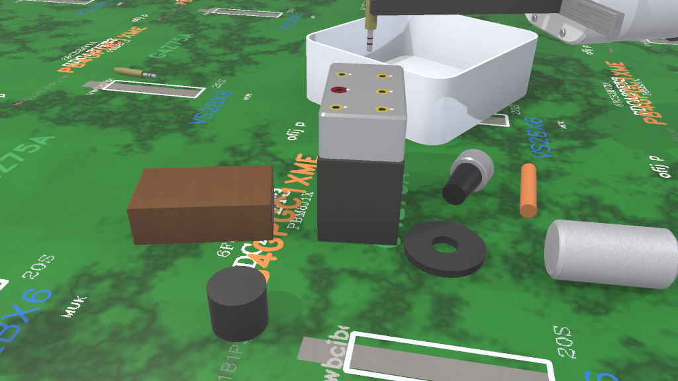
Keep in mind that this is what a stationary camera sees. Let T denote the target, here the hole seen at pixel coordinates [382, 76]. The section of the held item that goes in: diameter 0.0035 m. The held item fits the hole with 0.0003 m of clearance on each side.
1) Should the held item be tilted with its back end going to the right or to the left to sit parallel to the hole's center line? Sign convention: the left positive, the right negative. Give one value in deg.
0
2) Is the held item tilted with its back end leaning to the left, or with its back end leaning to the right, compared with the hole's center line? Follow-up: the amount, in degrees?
0°
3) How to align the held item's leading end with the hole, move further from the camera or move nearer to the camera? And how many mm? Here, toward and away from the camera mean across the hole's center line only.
nearer, 27.0 mm
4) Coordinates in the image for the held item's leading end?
(369, 50)
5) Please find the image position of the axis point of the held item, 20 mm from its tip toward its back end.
(371, 18)
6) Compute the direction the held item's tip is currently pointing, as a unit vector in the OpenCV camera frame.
[-0.03, 0.85, 0.53]
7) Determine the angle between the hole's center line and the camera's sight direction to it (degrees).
69°
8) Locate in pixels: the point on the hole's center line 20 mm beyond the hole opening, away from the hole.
(384, 42)
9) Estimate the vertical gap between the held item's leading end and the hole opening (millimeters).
6.0 mm
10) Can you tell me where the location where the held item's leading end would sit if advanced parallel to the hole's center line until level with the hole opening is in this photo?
(368, 60)
